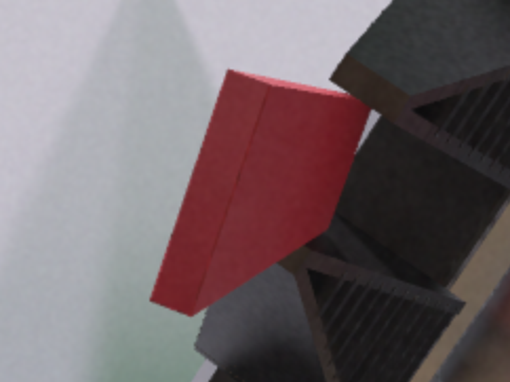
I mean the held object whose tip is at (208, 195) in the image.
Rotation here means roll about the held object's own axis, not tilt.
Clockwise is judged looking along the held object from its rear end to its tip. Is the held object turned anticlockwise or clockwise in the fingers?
clockwise

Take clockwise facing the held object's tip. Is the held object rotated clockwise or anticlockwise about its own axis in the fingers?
anticlockwise

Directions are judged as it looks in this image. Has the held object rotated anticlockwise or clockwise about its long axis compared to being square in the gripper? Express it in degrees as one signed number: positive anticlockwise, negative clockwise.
+13

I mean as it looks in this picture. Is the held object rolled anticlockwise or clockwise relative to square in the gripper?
anticlockwise

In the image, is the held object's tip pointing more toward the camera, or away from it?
toward
